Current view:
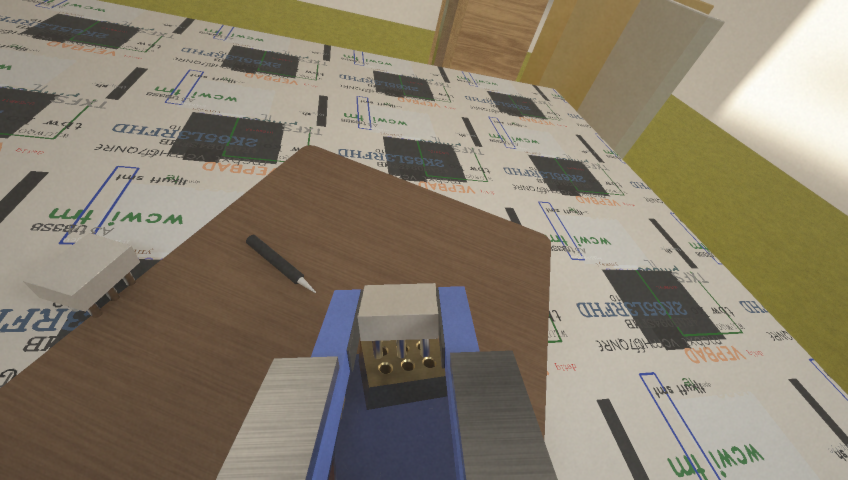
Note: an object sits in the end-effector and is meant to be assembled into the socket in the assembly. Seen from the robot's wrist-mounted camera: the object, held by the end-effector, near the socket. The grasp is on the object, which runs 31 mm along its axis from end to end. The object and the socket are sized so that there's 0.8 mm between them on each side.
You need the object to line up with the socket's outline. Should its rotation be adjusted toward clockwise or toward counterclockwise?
It should be adjusted toward counterclockwise.
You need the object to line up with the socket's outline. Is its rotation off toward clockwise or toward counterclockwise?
It's off toward clockwise.
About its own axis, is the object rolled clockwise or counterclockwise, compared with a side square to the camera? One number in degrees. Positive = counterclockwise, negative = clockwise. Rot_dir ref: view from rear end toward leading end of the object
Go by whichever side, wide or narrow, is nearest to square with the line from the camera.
-4
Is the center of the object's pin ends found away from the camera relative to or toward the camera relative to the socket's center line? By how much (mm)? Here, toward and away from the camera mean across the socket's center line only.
toward, 1 mm
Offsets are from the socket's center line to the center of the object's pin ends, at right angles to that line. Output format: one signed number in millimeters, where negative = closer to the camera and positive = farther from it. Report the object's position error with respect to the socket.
-1
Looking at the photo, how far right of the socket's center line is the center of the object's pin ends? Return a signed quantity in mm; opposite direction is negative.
-3
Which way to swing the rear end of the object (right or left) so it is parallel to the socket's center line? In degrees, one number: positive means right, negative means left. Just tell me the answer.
10
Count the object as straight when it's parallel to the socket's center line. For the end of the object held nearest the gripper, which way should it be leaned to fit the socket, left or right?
right
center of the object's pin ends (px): (402, 346)
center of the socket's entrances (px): (405, 356)
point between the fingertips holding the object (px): (400, 297)
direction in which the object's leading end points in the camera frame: [0.02, 0.89, 0.45]
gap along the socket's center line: 8 mm
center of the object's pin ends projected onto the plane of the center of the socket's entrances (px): (400, 357)
